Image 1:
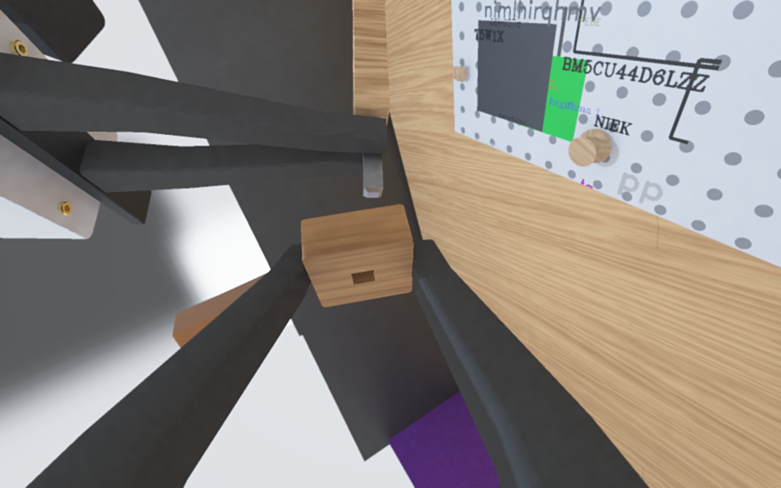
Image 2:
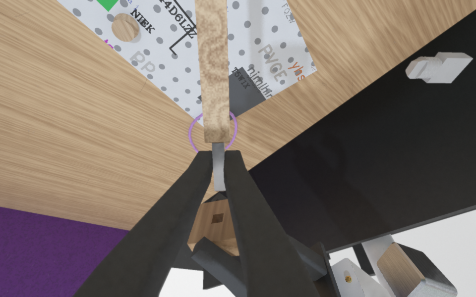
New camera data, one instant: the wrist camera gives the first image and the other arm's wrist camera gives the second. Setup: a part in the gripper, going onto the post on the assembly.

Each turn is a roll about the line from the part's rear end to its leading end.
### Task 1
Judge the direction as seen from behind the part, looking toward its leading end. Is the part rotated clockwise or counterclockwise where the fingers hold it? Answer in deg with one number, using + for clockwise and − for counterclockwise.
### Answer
-1

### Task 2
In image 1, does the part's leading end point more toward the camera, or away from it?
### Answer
Away

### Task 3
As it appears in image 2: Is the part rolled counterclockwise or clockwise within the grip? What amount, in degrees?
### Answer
Clockwise, 1°
